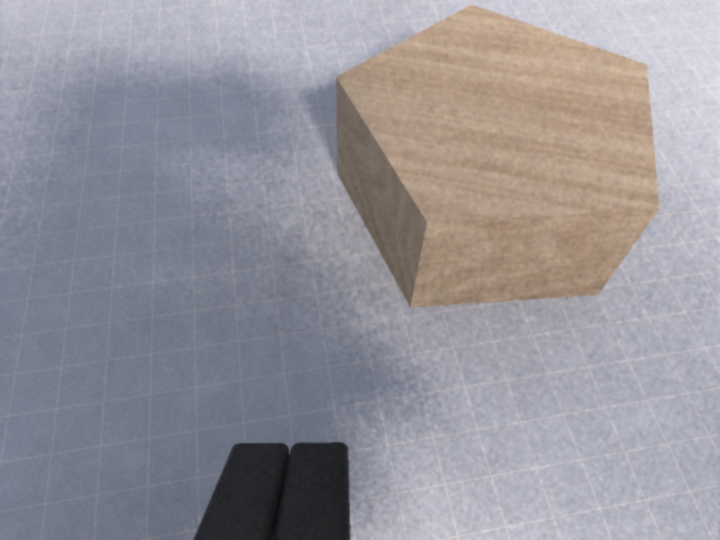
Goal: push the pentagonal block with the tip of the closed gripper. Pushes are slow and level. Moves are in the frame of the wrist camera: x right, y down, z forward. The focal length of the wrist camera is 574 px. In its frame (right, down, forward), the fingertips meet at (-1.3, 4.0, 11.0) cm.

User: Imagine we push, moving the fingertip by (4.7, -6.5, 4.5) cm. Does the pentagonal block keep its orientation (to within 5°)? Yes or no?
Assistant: Yes
